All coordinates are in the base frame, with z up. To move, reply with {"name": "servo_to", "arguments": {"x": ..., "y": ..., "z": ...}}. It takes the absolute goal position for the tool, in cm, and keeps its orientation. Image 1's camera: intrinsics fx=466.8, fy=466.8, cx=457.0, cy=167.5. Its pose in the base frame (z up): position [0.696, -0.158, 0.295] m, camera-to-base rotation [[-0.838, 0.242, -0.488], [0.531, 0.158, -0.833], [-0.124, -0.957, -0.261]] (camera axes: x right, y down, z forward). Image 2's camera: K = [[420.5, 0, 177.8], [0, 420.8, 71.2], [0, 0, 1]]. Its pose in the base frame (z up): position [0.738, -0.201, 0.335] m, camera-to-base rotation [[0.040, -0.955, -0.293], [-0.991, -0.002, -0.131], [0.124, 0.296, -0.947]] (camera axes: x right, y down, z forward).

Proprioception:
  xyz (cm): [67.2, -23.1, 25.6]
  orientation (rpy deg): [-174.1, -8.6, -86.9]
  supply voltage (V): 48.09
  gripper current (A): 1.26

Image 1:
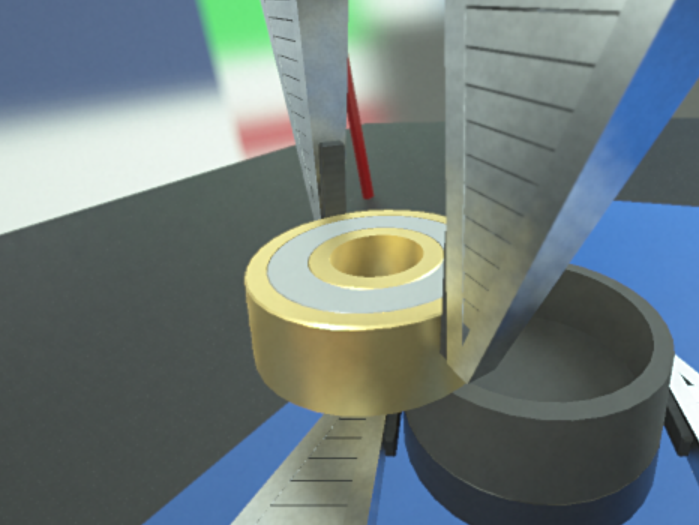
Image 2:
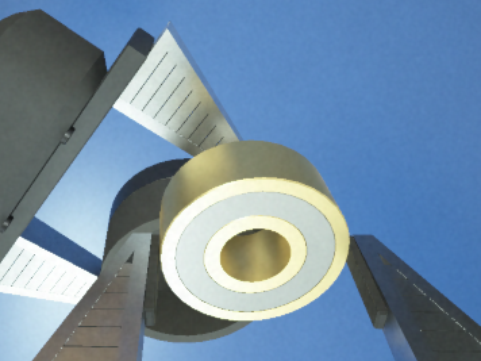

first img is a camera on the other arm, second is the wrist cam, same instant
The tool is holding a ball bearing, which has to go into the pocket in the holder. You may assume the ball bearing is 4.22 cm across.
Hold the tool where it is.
{"name": "servo_to", "arguments": {"x": 67.2, "y": -23.1, "z": 25.6}}
